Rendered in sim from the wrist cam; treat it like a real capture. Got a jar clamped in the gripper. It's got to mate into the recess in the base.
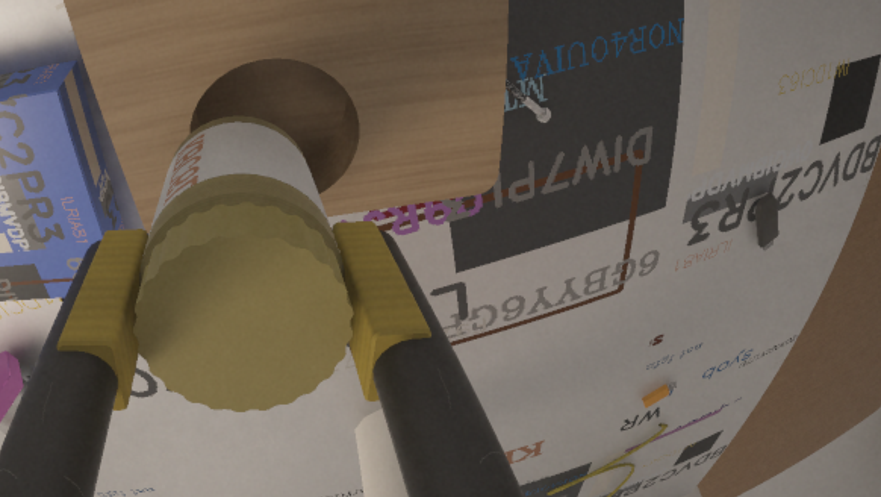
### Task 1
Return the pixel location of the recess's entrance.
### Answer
(275, 138)
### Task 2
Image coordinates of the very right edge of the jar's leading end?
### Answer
(301, 178)
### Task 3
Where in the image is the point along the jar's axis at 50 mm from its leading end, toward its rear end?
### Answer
(241, 275)
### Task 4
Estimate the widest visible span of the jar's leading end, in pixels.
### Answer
125 px
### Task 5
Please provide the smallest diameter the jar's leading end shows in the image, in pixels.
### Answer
116 px
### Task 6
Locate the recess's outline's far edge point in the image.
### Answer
(277, 206)
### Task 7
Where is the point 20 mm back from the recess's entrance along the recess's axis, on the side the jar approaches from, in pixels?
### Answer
(279, 178)
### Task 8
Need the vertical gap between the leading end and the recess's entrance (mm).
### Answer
6.1 mm
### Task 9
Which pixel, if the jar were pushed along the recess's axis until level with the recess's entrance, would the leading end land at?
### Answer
(238, 170)
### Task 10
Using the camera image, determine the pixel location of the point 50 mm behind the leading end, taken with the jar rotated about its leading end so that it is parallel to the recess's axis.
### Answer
(239, 318)
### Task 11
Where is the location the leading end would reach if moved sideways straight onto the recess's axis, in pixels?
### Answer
(276, 149)
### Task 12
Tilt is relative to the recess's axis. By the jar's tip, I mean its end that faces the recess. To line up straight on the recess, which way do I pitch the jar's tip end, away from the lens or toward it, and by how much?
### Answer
Toward the lens, 13°
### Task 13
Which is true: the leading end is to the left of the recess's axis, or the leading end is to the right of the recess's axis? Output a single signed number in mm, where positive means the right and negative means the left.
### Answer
-10.8
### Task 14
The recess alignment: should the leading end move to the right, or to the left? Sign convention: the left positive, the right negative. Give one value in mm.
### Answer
-10.8
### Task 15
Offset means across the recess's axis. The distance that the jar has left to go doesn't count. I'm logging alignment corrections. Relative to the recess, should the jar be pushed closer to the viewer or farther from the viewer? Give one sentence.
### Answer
It should be pushed closer to the viewer.
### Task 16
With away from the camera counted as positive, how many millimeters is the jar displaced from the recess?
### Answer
9.9 mm
